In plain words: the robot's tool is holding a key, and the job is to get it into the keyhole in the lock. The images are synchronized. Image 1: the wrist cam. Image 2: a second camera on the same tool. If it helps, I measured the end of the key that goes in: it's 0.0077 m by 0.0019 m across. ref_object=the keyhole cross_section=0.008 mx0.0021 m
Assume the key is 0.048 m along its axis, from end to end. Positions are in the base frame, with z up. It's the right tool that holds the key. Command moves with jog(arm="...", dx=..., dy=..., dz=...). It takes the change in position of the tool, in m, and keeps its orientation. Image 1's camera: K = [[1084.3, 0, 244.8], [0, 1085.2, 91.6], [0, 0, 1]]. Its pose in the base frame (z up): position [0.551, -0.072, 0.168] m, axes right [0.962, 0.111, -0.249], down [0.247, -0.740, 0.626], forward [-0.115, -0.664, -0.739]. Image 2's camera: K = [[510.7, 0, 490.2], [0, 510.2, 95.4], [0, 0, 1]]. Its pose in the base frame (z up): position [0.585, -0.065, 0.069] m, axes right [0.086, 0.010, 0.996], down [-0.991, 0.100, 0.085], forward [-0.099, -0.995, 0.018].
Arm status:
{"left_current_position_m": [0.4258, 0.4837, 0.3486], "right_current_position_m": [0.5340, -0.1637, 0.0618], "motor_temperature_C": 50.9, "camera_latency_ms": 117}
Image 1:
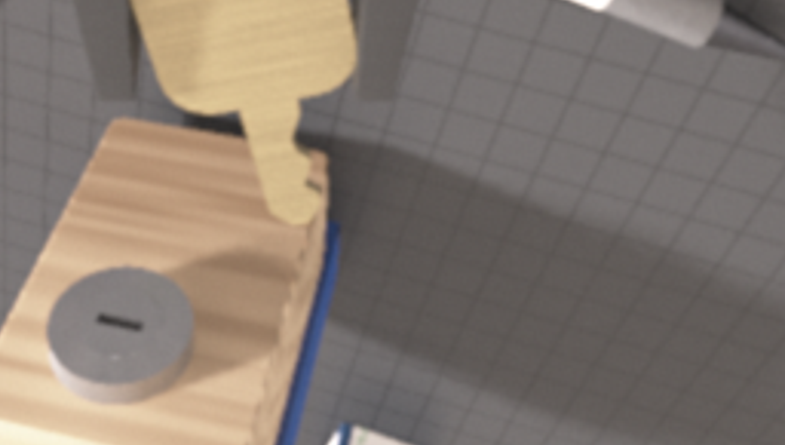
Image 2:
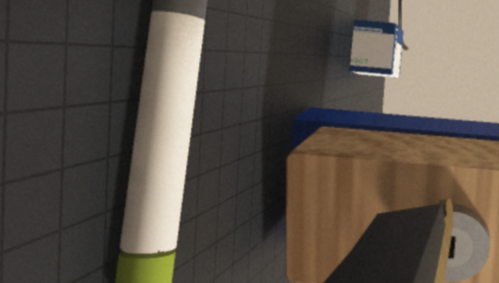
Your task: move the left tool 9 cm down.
jog(arm="left", dx=0.0000, dy=0.0000, dz=-0.0900)
